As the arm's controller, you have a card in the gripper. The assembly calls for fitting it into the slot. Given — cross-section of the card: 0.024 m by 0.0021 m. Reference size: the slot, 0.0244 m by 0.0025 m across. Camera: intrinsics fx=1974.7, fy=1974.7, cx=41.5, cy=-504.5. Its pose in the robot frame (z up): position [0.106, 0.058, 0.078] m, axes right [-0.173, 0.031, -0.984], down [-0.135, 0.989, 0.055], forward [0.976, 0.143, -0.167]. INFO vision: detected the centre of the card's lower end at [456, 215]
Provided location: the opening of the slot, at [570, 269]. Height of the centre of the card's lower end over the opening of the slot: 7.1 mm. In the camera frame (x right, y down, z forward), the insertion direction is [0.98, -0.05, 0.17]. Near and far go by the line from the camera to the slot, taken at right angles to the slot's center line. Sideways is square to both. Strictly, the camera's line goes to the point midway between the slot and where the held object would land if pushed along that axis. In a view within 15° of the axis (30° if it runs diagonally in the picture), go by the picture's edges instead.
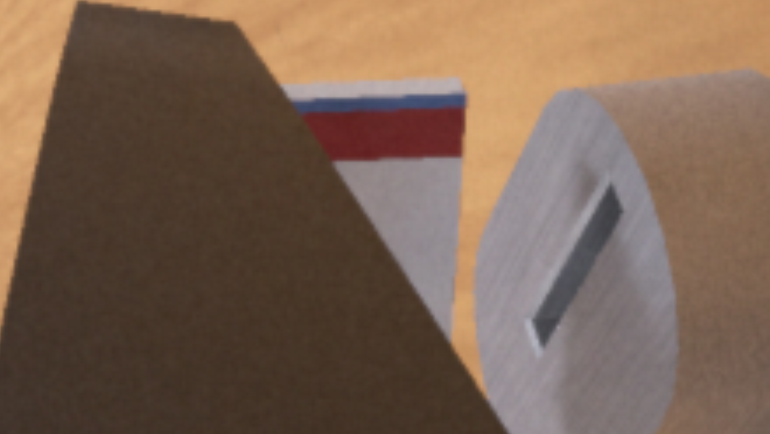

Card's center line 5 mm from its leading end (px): [394, 217]
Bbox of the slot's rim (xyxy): [526, 177, 620, 352]
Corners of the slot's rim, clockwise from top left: [607, 177], [620, 210], [537, 352], [526, 321]
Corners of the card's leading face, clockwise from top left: [461, 77], [468, 92], [451, 349], [445, 331]
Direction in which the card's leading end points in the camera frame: [1.00, -0.02, 0.05]
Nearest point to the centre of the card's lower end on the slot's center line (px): [484, 280]
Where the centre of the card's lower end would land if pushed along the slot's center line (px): [540, 205]
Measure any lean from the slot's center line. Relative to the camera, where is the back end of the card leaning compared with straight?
Away from the camera
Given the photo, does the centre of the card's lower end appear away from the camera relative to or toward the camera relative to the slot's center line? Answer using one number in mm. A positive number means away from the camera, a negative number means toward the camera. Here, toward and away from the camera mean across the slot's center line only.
3.7
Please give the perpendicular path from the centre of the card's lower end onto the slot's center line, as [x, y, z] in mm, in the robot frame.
[-5.7, 2.4, 0.0]
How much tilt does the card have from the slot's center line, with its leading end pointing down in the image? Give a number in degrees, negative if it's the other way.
4
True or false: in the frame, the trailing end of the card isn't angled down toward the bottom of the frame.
True
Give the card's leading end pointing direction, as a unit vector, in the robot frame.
[-0.12, 0.01, -0.99]
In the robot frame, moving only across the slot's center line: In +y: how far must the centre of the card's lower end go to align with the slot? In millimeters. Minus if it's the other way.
2.4
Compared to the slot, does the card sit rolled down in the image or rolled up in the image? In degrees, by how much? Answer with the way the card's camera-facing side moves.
Up, 27°
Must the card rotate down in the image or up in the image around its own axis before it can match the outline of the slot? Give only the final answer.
Down
